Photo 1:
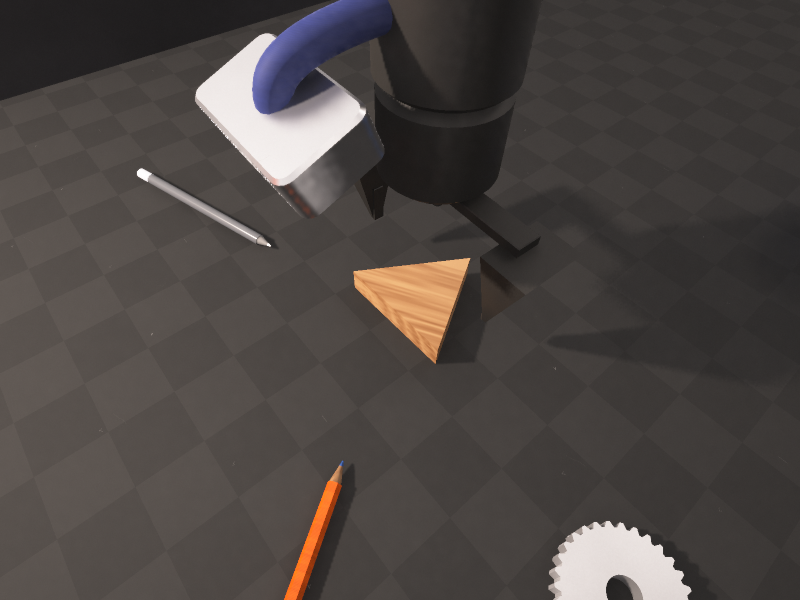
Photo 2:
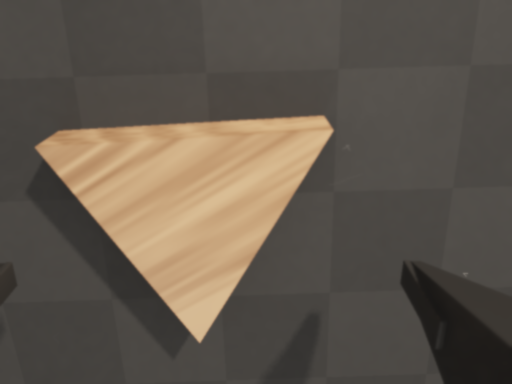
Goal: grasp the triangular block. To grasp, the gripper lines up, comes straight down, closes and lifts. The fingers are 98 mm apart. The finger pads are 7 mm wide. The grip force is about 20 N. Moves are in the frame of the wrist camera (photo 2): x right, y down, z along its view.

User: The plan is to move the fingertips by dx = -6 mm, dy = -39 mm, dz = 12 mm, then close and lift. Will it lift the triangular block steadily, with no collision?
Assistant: Yes

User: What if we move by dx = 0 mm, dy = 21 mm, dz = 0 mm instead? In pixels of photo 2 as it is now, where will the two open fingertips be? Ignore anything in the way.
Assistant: [15, 358] and [401, 355]

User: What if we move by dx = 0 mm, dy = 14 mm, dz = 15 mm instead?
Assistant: [43, 312] and [384, 310]
